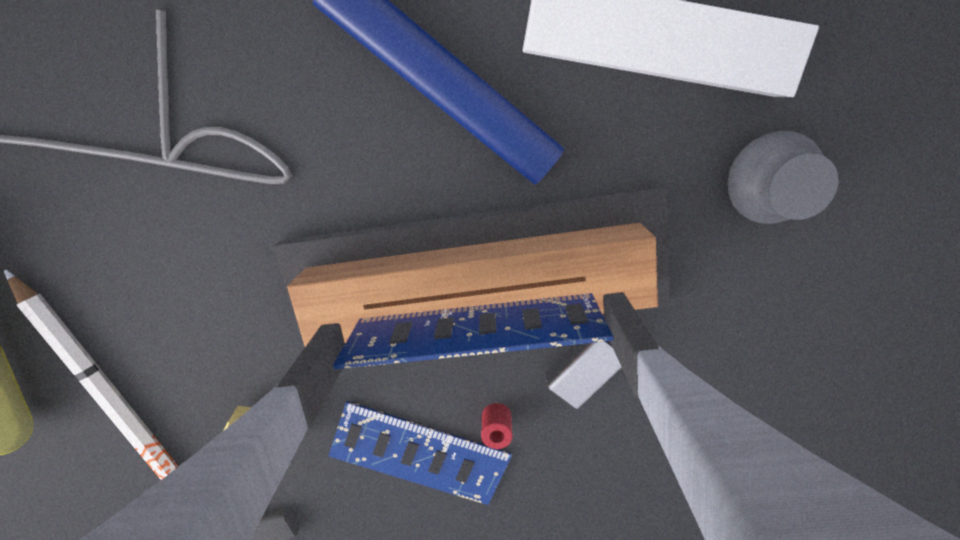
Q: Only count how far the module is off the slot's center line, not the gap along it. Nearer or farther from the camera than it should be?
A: farther

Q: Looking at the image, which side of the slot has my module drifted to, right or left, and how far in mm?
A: Right, 1 mm

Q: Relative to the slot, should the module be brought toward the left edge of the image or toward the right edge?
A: It should be brought toward the left edge.

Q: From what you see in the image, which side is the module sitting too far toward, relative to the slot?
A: The right
